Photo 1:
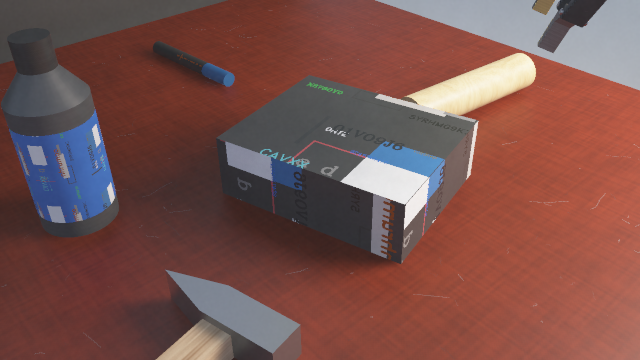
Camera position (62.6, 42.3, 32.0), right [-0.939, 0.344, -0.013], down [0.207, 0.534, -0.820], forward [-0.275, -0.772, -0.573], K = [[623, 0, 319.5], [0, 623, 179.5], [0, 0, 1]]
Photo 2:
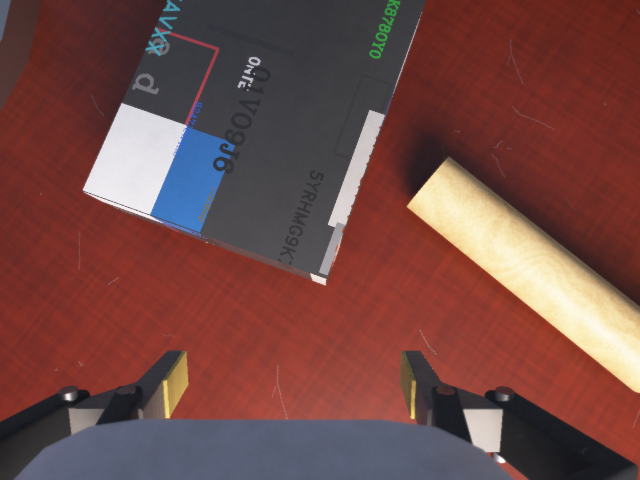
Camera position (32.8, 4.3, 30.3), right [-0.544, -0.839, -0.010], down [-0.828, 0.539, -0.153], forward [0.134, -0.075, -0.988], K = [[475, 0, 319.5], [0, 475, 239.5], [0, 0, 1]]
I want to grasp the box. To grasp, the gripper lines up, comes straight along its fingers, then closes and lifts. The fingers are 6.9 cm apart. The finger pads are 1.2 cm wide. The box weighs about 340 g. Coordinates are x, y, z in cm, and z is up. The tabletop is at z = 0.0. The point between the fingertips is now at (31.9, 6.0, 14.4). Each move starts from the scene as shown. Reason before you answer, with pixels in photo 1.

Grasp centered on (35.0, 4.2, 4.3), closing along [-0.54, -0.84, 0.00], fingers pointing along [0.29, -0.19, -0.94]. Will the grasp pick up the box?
Open fingertips: (473, 162) and (475, 120)
Their height above the table: 4.3 cm
Way in: clear.
The fingers overlap it by 1.2 cm from their tips.
They only catch its edge, so the first finger pushes it aside.
Answer: No.

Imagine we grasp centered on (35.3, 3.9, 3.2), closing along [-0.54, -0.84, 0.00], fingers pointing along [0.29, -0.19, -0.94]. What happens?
Open fingertips: (467, 173) and (470, 130)
Their height above the table: 3.2 cm
Way in: clear.
The fingers overlap it by 2.4 cm from their tips.
They meet a corner or a slope.
That's too steep for friction to hold.
Answer: It slips out as the fingers close.
